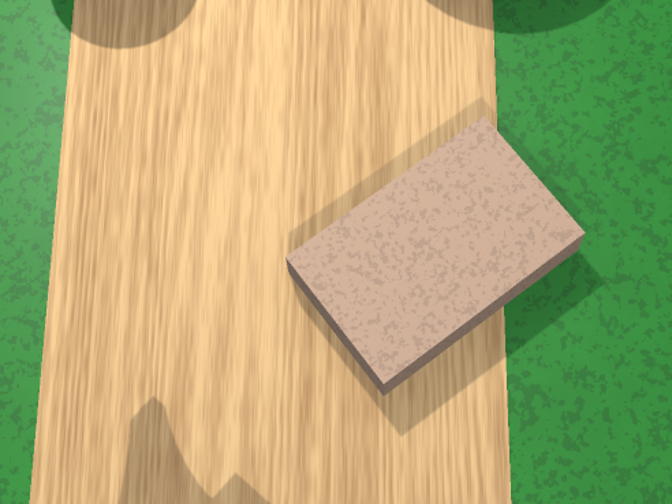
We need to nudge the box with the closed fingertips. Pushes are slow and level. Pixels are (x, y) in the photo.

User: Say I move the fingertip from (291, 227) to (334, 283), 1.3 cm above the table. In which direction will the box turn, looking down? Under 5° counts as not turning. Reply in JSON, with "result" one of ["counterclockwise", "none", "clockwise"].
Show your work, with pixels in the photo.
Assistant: In the photo, it goes mostly down.
The center of mass is at (434, 253).
The push's line passes left of the center of mass.
Pushing down, left of the center of mass, turns it counterclockwise.
Answer: {"result": "counterclockwise"}
